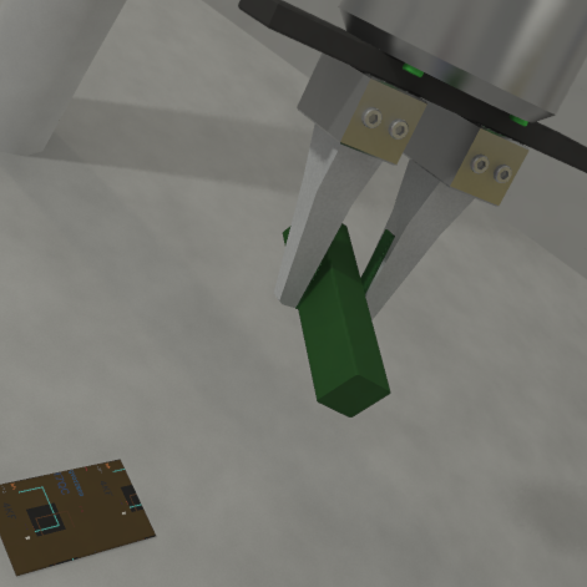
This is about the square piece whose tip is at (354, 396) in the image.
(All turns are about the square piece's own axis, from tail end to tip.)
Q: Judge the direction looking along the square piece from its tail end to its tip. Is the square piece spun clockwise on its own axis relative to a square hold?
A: no
